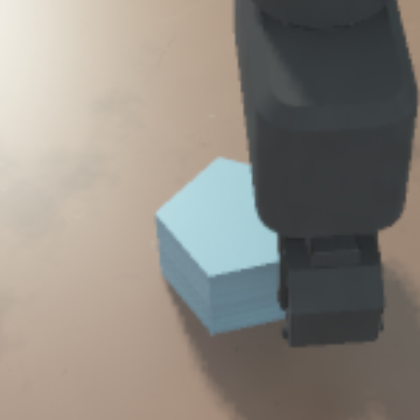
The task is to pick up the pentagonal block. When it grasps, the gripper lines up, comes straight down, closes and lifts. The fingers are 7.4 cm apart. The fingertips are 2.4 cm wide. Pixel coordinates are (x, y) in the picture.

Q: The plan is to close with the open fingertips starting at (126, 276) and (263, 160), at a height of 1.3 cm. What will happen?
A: It's held firmly, and lifts cleanly.
